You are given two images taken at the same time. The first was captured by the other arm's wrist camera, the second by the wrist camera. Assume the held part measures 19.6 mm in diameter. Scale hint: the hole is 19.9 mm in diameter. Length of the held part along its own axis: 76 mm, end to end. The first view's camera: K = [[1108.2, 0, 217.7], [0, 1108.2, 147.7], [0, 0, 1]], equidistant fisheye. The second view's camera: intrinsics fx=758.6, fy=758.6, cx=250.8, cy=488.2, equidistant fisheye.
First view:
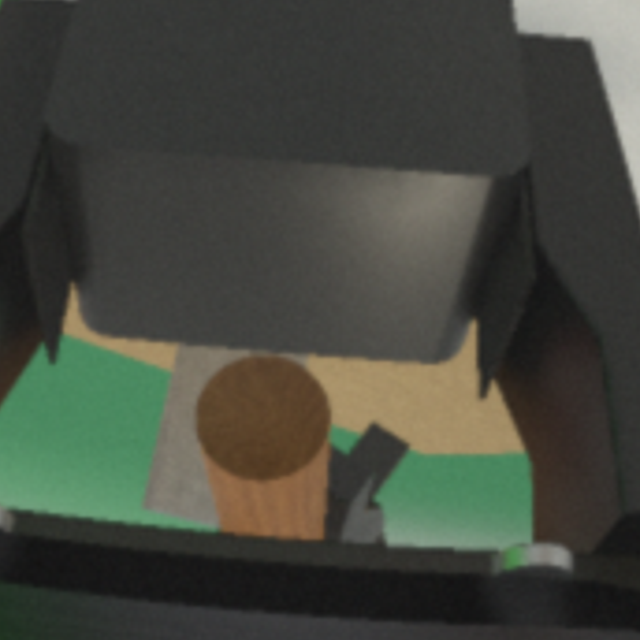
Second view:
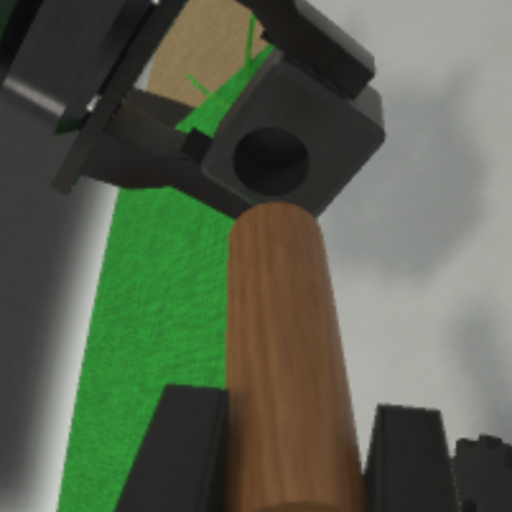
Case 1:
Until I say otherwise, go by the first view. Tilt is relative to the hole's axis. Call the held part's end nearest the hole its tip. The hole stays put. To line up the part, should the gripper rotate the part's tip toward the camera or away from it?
Rotate the tip 6° away from the camera.
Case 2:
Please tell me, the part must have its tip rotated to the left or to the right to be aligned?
To the right.
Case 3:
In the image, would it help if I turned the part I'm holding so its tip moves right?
Yes
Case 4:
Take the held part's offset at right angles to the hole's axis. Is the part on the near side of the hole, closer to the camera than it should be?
No
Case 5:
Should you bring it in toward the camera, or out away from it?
In toward the camera
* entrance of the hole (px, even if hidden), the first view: (232, 243)
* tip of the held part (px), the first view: (262, 416)
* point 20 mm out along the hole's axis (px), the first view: (230, 338)
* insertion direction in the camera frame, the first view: [0.00, -0.65, -0.76]
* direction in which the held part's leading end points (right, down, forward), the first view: [-0.07, -0.56, -0.82]
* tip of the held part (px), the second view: (275, 244)
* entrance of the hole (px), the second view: (270, 162)
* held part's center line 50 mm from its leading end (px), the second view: (288, 410)
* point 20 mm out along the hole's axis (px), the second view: (263, 195)
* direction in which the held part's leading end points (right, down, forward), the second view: [-0.01, -0.75, 0.66]
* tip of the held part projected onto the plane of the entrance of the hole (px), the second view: (291, 155)
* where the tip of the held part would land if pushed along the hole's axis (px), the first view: (278, 224)
